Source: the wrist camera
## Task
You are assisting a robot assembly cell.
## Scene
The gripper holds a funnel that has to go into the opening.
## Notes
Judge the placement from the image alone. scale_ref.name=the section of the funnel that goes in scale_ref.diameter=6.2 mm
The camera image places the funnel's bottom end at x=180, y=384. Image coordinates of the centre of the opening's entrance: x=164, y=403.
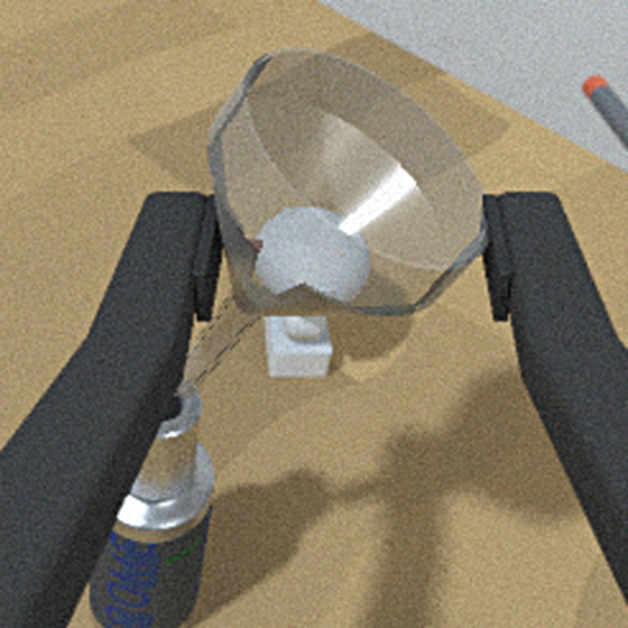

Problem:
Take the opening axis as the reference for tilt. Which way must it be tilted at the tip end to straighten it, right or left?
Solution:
right

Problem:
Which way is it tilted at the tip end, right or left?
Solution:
left

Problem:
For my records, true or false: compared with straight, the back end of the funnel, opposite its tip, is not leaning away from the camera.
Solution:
True

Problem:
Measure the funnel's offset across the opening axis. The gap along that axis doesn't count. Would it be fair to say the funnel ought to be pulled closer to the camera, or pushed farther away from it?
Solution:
pushed

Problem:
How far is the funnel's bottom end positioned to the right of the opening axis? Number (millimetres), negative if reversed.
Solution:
2.4

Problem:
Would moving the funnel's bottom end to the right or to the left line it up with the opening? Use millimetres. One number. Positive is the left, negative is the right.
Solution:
2.4
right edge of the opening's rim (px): x=185, y=404
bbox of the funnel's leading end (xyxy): [167, 371, 193, 397]
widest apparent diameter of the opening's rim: 43 px
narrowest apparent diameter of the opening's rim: 35 px
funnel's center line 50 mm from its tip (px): x=339, y=189
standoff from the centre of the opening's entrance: 10.5 mm
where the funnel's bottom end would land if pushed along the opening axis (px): x=175, y=426
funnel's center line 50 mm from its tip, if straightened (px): x=208, y=144
